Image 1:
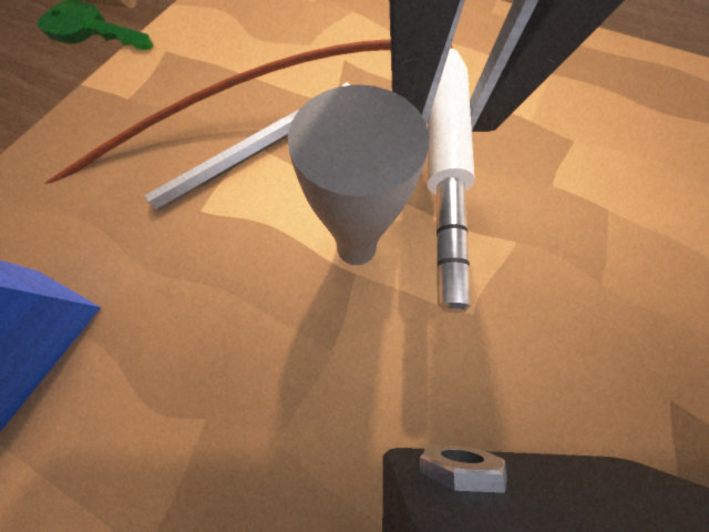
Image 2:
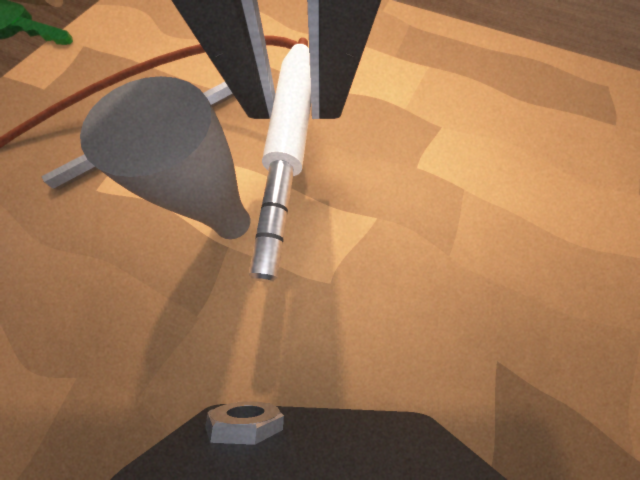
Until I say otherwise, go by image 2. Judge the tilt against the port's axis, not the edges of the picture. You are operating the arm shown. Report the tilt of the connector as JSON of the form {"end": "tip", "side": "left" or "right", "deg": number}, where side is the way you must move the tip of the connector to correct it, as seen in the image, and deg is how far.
{"end": "tip", "side": "right", "deg": 3}

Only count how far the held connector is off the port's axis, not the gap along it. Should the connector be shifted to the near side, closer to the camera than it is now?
No

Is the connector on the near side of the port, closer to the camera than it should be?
Yes

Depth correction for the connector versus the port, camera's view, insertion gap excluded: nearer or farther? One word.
farther
